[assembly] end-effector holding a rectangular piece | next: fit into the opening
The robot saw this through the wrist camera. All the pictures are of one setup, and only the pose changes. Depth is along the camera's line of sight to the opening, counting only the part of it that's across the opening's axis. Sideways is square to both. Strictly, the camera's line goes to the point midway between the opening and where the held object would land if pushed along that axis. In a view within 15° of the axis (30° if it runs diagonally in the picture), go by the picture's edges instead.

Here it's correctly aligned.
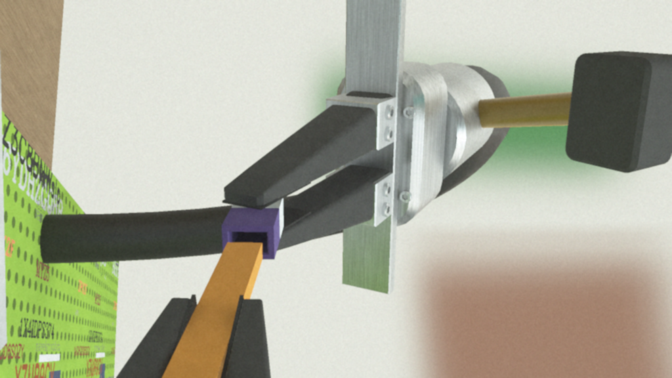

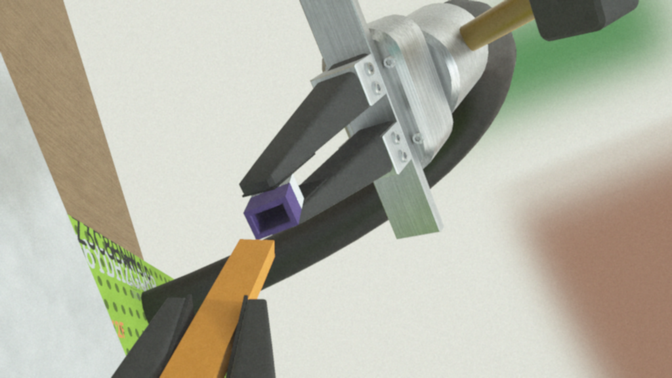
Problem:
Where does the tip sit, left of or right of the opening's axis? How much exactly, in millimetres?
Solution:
0.8 mm left
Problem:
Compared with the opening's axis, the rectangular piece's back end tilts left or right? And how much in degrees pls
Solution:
3.2 degrees left
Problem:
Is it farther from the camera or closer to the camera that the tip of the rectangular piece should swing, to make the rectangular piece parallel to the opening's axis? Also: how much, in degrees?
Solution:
2.9 degrees farther
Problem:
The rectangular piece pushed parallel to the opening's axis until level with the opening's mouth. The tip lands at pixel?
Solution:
[269, 214]
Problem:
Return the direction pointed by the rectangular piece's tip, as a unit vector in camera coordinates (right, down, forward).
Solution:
[0.08, -0.32, 0.94]

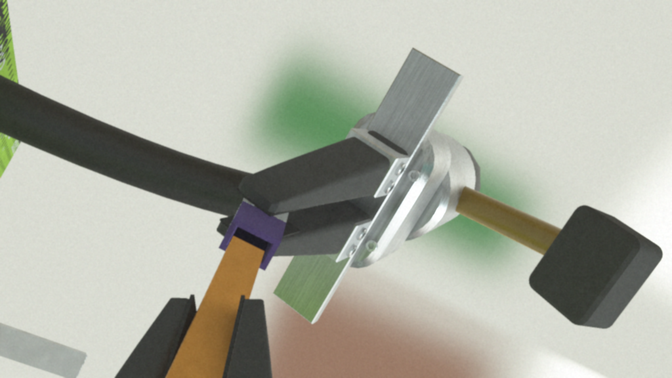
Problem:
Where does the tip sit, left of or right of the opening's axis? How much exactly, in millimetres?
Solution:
0.5 mm left
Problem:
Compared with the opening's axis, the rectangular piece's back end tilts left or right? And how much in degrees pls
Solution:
0.0 degrees
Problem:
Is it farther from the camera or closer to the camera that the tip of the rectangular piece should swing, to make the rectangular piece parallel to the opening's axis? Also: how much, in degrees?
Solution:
0.0 degrees
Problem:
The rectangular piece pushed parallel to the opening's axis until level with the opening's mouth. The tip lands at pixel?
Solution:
[247, 244]
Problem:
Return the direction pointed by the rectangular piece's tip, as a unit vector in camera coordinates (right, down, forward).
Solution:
[0.01, -0.30, 0.96]

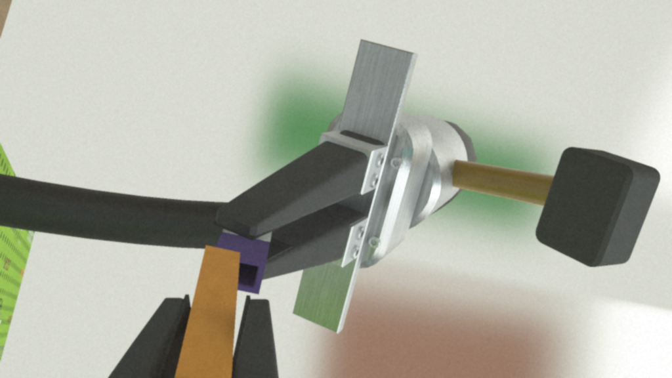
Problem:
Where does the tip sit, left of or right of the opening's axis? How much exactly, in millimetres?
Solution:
4.9 mm left
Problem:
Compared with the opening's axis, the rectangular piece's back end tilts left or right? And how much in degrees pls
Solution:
4.4 degrees right
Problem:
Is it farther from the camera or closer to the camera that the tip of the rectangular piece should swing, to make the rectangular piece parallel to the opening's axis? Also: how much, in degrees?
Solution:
3.6 degrees closer
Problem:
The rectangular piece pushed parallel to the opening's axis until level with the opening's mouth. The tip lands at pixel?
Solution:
[221, 254]
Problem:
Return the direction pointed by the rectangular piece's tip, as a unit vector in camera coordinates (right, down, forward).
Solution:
[-0.13, -0.24, 0.96]

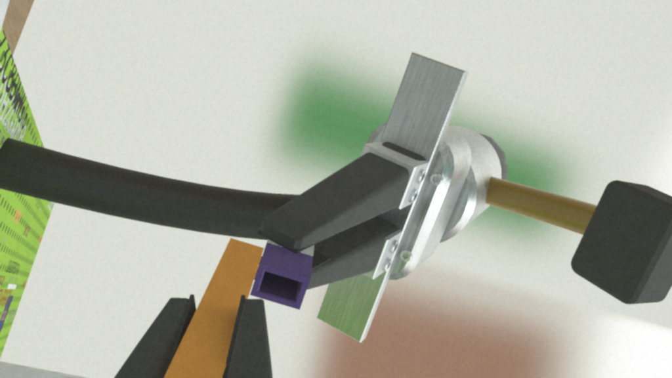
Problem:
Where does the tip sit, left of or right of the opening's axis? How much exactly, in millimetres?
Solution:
10.7 mm left
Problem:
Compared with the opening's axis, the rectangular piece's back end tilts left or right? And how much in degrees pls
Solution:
0.0 degrees
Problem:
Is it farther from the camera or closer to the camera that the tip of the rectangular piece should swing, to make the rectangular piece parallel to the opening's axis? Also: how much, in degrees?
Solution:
0.0 degrees
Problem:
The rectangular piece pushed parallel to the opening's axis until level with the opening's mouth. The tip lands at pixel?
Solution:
[245, 250]
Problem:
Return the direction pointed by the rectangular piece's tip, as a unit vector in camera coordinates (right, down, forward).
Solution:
[0.01, -0.30, 0.96]
